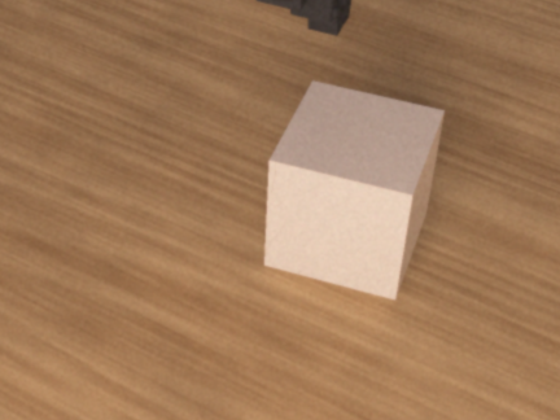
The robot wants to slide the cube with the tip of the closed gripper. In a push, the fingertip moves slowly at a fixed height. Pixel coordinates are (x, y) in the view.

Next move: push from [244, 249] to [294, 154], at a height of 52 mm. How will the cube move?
It slides, and turns clockwise by about 25° (seen from above).
